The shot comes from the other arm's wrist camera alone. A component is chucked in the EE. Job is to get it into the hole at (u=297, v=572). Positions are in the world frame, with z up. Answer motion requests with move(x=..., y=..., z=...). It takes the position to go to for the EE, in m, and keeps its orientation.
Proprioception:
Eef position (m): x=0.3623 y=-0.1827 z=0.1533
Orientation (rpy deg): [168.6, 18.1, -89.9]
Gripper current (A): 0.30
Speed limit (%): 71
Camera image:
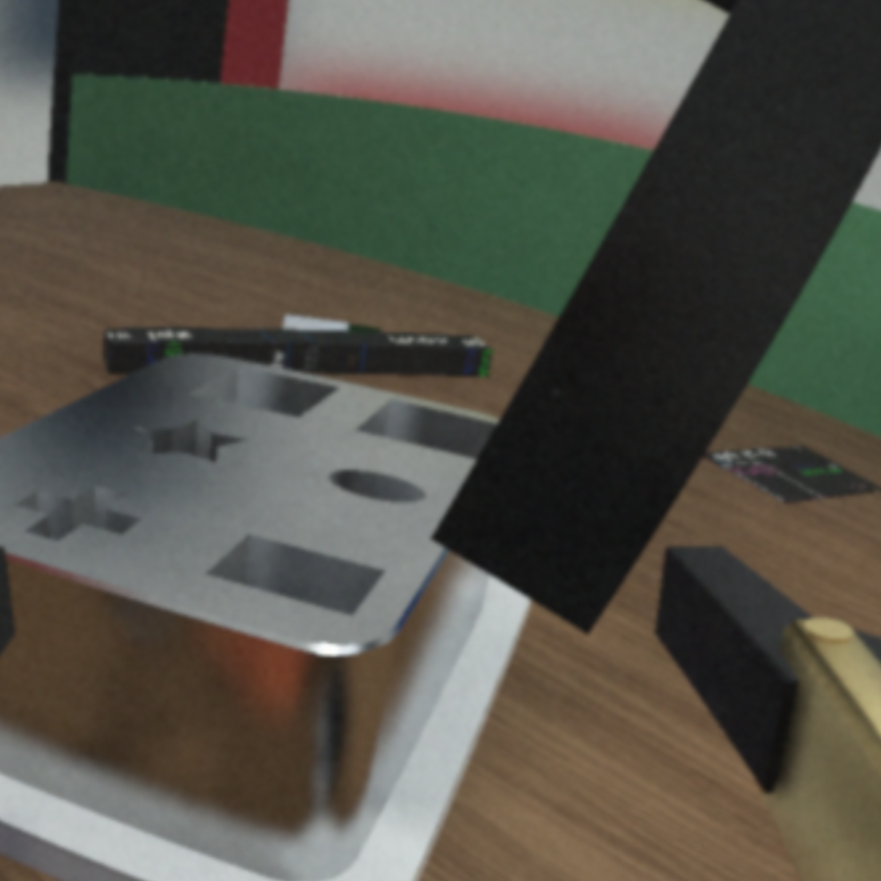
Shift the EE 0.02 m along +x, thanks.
move(x=0.3823, y=-0.1827, z=0.1533)
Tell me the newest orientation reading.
[168.6, 18.1, -89.9]
